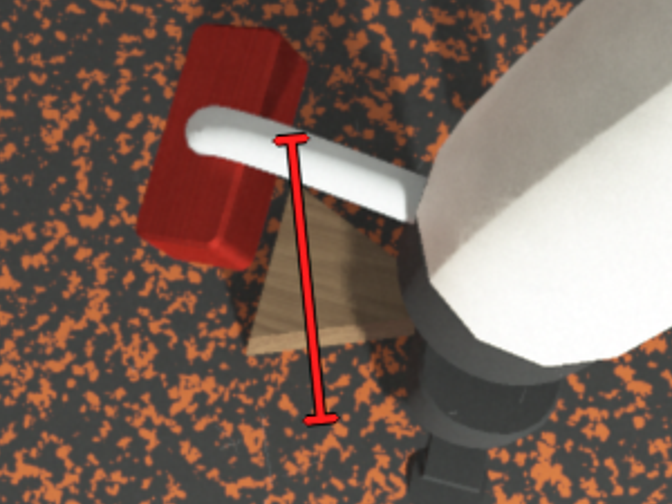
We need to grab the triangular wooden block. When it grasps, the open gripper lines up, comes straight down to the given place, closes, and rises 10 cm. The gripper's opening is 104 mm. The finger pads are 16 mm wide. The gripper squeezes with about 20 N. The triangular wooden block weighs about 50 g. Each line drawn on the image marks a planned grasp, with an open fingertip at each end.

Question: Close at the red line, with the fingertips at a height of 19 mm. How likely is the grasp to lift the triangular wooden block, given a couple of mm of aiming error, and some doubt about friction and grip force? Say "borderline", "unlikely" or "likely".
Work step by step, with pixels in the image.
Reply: Open fingertips: (291, 139) and (321, 419)
Way in: clear.
The fingers overlap it by 21 mm from their tips.
Width at the pads: 54 mm
Once gripped, the pads press on it head-on.
Weight: about 50 g
Center of mass: (331, 287), 13 mm horizontally from the middle of where it's gripped
The pads can hold that.
Answer: likely
